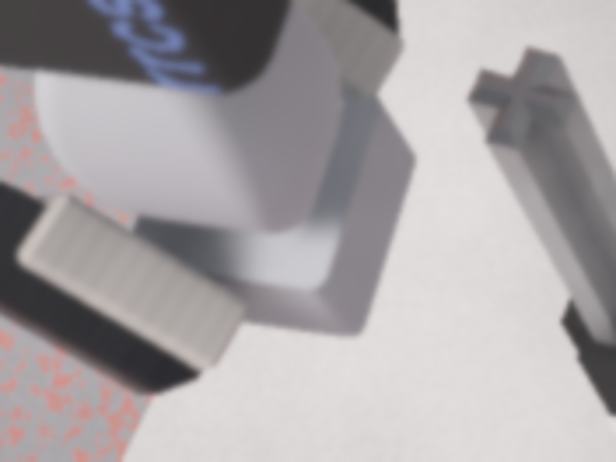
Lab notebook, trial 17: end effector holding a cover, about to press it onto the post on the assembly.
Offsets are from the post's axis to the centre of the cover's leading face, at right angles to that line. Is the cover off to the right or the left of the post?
It's off to the left.
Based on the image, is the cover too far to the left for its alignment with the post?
Yes
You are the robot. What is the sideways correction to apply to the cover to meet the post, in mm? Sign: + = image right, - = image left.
+14 mm
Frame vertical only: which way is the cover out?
Toward the bottom
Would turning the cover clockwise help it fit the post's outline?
Yes.
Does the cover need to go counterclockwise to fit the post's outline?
No
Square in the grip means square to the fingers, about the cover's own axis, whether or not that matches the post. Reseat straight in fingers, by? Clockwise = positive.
+13°
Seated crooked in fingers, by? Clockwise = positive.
-13°
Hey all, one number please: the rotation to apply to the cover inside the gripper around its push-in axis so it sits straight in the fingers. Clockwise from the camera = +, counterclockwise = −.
13°
